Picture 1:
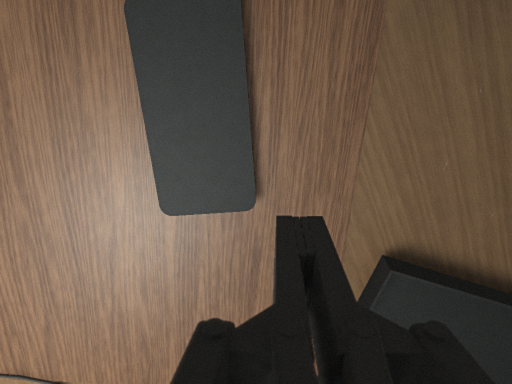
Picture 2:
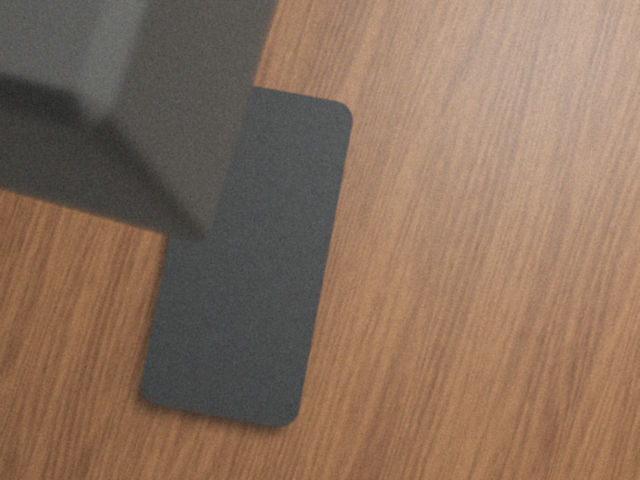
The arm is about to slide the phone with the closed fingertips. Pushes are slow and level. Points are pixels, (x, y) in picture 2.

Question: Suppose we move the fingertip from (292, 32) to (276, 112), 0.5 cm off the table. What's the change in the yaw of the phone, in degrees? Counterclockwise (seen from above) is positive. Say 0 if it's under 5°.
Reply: 0
